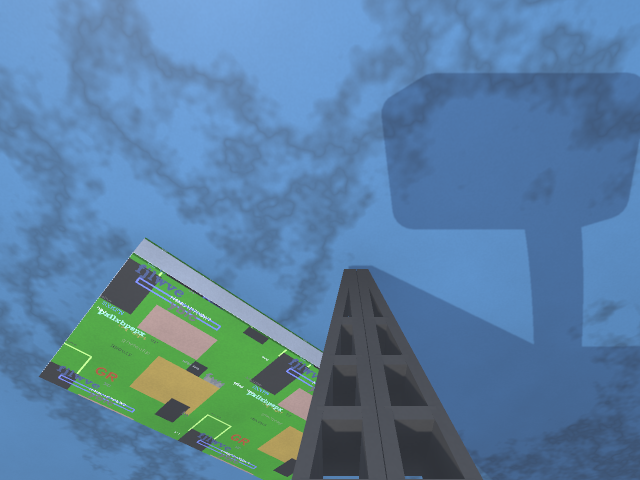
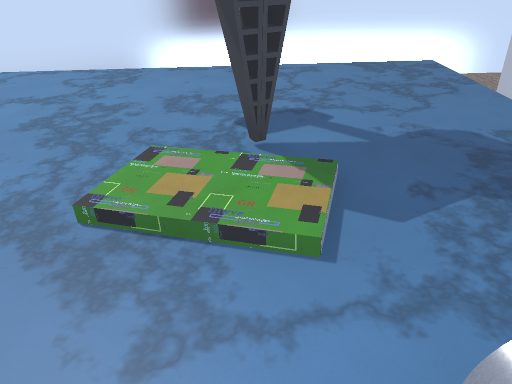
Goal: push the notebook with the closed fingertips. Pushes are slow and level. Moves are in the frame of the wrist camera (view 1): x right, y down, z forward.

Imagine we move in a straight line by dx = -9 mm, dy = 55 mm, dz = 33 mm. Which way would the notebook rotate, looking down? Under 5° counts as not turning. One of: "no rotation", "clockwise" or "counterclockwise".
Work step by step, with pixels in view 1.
The push goes from (355, 280) to (327, 395).
In view 1, it goes mostly down.
The center of mass is at (225, 386).
The push's line passes right of the center of mass.
Pushing down, right of the center of mass, turns it clockwise.
Answer: clockwise
